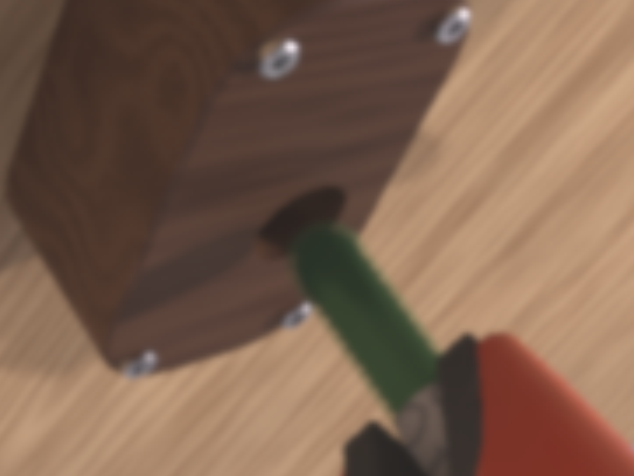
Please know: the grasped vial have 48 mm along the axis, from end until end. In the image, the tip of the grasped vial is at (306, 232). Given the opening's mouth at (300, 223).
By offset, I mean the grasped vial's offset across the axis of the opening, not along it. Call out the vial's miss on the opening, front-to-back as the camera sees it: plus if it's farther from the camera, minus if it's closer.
-1.5 mm
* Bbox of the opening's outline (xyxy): [253, 185, 346, 260]
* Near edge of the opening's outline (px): (286, 203)
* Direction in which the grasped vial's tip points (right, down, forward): [-0.53, -0.71, 0.47]
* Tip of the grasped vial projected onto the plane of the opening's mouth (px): (296, 218)
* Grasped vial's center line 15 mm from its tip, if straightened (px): (383, 339)
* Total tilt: 0 deg
